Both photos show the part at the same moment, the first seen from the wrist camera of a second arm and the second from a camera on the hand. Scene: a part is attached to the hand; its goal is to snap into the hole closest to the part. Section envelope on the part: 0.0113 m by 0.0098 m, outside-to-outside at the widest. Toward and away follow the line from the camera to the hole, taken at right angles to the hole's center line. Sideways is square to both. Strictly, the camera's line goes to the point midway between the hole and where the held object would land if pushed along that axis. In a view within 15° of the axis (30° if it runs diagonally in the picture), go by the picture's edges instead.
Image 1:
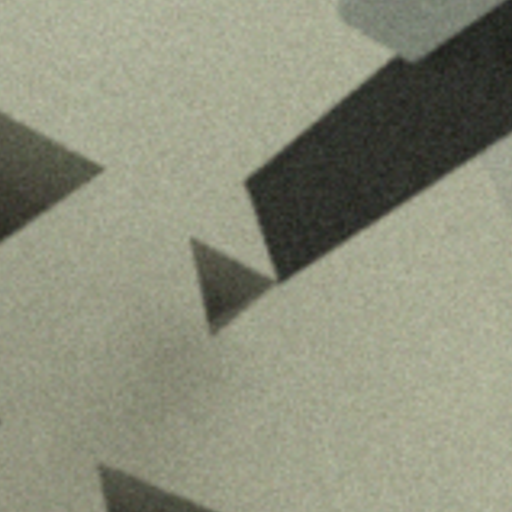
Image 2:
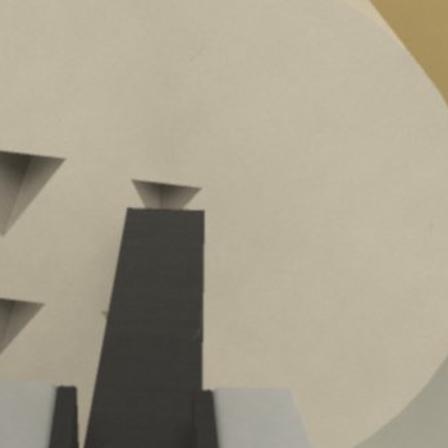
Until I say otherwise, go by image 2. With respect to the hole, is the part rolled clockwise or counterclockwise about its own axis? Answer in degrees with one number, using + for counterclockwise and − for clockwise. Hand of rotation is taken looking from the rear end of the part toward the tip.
8

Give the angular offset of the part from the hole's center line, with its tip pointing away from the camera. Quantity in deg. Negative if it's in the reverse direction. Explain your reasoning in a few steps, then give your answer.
If it were straight, the part would be seen about 34° from end-on
It's seen about 34° from end-on
Its rear end leans 34 - 34 = 0°
Answer: 0

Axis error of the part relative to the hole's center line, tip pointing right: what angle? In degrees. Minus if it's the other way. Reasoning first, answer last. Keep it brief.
Tip at [165, 225]
30 mm back along its center line: [151, 374]
If it were straight, that would be at [162, 375]
The difference has a component of 10.8 px left
At about 8.88 px/mm, that's 10.8 / 8.88 = 1.2 mm
Its rear end leans asin(1.2 / 30) = 2° that way, so its tip points right
Answer: 2

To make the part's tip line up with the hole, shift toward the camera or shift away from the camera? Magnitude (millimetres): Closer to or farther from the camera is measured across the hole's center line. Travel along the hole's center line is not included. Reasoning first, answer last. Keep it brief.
Image 2: tip at [165, 225], hole at [163, 200]
Image 1: tip at [285, 229], hole at [226, 285]
Let g be the gap along the axis, d the offset away from image 2's camera, and s the offset to the right in image 2
s ≈ 0.4 mm
In image 2 it looks 3.6 mm out along the axis: 0.53 g + 0.85 d = 3.6
In image 1 it looks 8.2 mm out along the axis: 0.54 g - 0.62 d + 0.57 s = 8.2
Solving: g = 11.4 mm, d = -2.9 mm
Answer: away, 2.9 mm
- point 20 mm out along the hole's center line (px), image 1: [320, 227]
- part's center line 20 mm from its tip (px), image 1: [384, 158]
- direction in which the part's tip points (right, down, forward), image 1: [-0.54, 0.14, 0.83]
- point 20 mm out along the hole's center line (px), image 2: [161, 277]
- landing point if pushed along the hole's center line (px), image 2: [166, 185]
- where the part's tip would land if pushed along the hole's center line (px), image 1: [234, 262]
